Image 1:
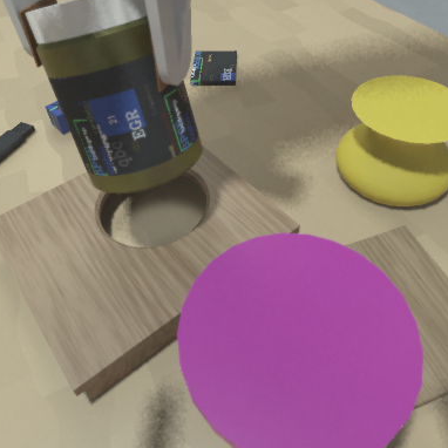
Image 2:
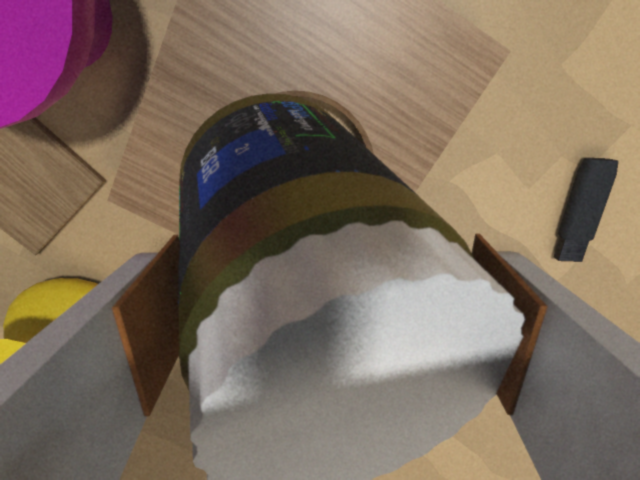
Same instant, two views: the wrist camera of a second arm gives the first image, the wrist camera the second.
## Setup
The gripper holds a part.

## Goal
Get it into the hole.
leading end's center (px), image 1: (148, 166)
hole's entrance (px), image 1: (152, 201)
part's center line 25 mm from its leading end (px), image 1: (132, 118)
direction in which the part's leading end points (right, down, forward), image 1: [0.23, 0.88, 0.42]
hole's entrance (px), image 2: (297, 174)
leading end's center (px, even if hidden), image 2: (271, 182)
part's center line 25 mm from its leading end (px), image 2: (289, 223)
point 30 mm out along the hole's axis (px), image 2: (292, 194)
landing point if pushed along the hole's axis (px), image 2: (281, 162)
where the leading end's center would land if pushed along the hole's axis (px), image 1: (158, 210)
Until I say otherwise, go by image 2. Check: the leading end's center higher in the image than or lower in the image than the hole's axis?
higher
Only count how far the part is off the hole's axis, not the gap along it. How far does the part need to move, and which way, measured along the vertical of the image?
5.0 mm toward the bottom
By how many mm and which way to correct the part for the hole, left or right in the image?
6.4 mm right
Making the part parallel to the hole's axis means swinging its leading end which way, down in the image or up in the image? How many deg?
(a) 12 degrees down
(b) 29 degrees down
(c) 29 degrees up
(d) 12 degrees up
a
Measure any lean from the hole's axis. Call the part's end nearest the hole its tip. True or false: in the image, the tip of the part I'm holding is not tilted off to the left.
False
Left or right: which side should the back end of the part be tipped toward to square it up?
Left
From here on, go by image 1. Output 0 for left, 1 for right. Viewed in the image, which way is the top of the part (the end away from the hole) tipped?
0
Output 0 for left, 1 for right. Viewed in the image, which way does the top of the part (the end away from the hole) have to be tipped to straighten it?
1
